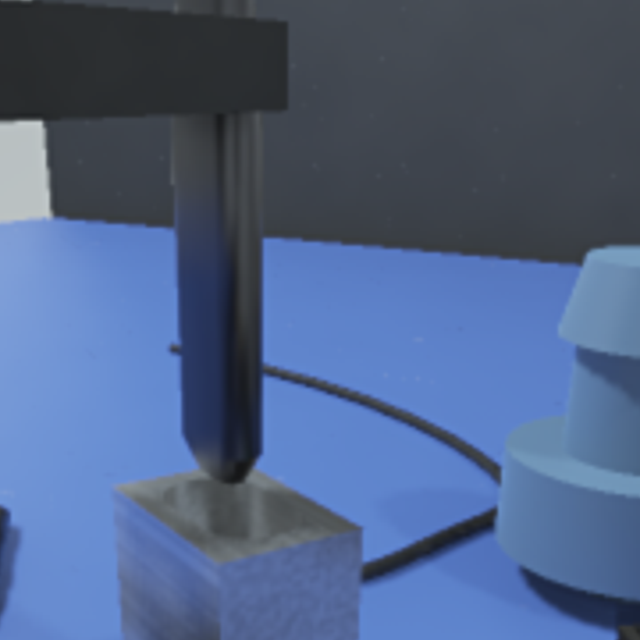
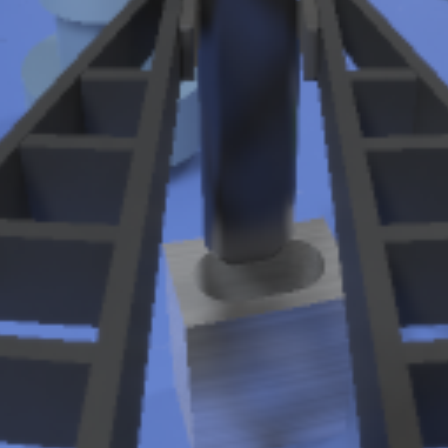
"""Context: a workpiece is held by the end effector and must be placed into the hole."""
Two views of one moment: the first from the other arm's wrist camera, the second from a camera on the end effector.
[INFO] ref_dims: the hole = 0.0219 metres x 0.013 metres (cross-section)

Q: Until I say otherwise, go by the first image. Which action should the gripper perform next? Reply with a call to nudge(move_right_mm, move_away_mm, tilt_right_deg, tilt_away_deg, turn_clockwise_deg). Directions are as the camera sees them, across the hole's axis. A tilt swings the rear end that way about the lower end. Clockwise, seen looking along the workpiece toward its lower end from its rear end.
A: nudge(1.1, -1.4, 0, 0, 0)

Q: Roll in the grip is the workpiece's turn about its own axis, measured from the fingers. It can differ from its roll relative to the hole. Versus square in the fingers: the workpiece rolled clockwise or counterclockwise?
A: Counterclockwise
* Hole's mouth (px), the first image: [231, 505]
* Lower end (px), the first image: [221, 473]
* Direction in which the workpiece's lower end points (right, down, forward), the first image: [0.00, 0.90, 0.43]
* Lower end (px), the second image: [249, 255]
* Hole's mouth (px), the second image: [259, 269]
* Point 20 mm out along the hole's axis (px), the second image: [260, 175]
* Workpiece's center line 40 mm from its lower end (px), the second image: [249, 40]
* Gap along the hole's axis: 3.8 mm
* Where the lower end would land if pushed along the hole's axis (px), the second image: [249, 272]
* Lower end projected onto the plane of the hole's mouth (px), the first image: [222, 501]
